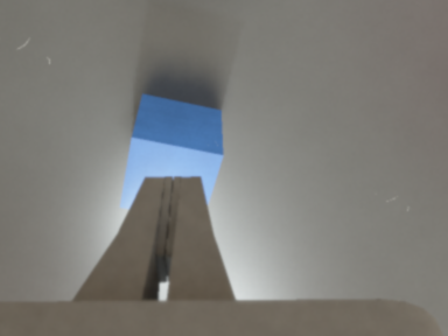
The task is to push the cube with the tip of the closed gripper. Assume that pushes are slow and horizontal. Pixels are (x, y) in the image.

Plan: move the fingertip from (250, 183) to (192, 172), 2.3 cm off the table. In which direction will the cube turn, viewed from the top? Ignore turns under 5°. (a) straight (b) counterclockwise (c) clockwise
c
